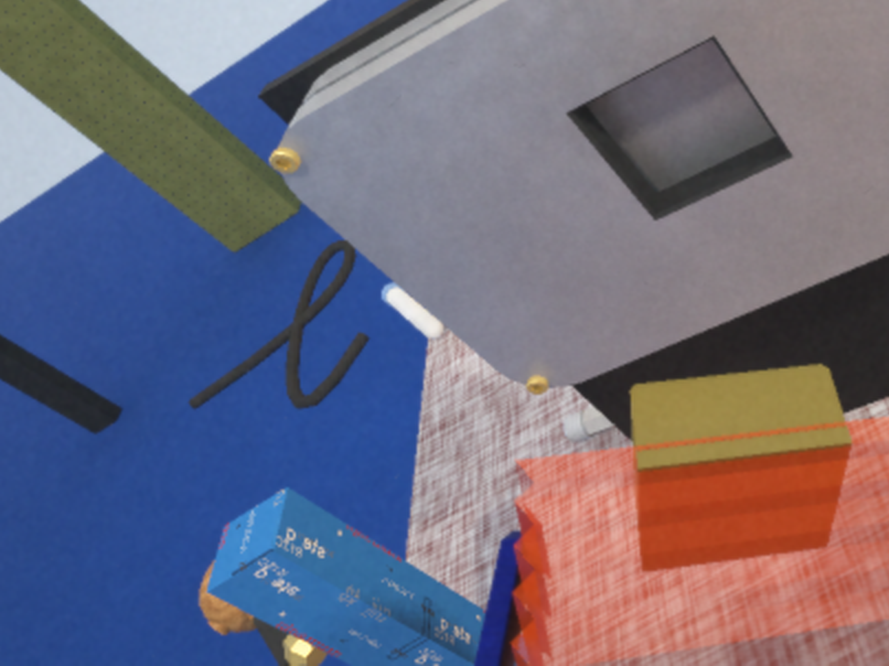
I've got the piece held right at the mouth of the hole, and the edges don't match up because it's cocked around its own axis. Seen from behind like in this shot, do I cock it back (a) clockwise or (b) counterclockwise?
b
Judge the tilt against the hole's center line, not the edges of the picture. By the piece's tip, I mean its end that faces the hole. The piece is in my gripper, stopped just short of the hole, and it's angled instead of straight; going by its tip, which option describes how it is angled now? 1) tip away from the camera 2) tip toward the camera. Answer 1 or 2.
2
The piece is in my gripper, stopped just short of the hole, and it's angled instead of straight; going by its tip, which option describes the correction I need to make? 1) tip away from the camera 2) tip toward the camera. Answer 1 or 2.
1
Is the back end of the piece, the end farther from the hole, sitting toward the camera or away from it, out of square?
Away from it
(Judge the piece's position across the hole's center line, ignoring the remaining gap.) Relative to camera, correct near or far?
Near
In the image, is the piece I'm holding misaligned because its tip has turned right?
No
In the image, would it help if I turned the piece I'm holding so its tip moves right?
Yes
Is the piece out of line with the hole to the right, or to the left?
right
